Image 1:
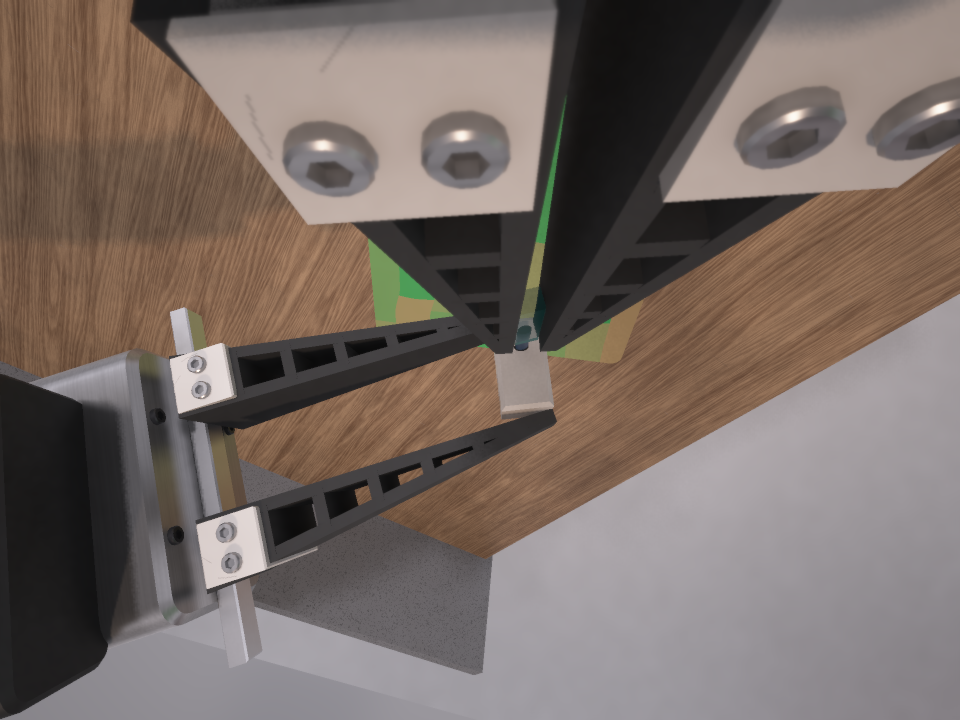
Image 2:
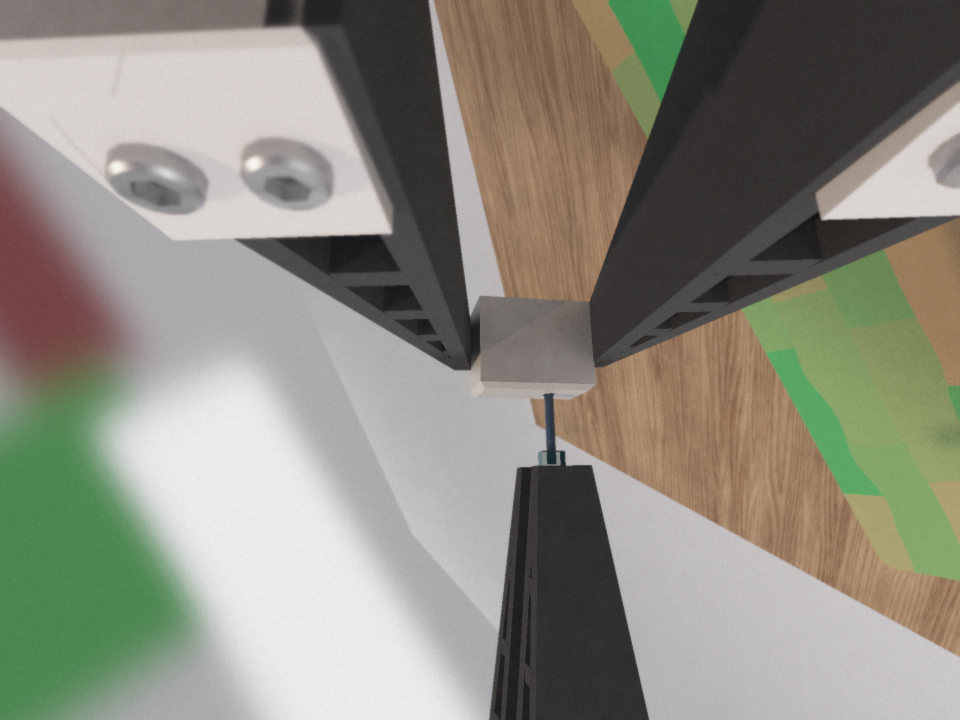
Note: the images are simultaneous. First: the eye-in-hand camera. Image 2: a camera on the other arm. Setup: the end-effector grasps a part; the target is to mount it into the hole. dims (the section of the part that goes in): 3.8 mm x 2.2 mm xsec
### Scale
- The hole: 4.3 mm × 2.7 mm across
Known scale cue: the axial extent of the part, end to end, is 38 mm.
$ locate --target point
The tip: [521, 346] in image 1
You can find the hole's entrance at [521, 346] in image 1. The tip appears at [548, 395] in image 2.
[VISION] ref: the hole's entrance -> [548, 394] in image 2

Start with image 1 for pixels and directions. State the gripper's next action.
Turn the part 8° clockwise, as seen from its back end. Then guide it straight in.
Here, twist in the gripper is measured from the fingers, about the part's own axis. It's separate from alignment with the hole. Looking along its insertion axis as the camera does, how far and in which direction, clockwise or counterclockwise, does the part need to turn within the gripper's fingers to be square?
It needs to turn 11° clockwise in the fingers.
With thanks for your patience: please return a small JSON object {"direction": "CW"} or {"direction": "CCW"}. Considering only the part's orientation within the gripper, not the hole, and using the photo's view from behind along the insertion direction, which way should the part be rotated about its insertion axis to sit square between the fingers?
{"direction": "CW"}
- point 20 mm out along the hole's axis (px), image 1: [524, 326]
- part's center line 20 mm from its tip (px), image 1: [525, 325]
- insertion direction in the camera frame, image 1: [0.04, 0.23, 0.97]
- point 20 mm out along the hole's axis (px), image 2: [552, 478]
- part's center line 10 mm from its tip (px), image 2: [550, 436]
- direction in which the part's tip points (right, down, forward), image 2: [-0.01, -0.97, 0.24]
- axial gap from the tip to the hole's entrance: 0.2 mm
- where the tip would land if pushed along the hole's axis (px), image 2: [548, 394]
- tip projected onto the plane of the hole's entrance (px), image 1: [521, 346]
